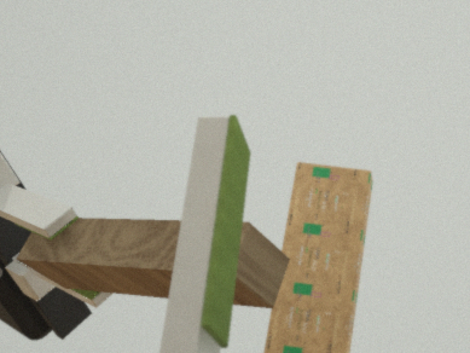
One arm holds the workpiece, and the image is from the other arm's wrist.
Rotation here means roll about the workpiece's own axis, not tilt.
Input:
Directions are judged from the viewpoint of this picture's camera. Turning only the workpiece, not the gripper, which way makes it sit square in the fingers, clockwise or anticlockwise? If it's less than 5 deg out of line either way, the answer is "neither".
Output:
Clockwise
